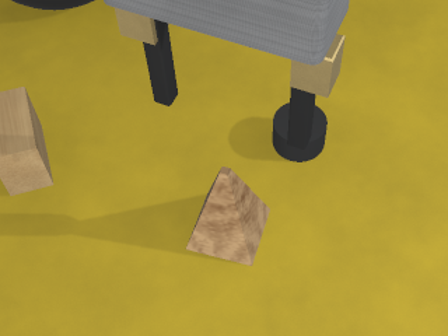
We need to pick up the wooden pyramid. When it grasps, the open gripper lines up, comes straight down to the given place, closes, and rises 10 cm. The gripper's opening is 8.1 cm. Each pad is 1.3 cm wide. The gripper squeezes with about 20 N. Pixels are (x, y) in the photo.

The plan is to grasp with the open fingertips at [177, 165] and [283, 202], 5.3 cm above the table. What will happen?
It's held firmly, and lifts cleanly.
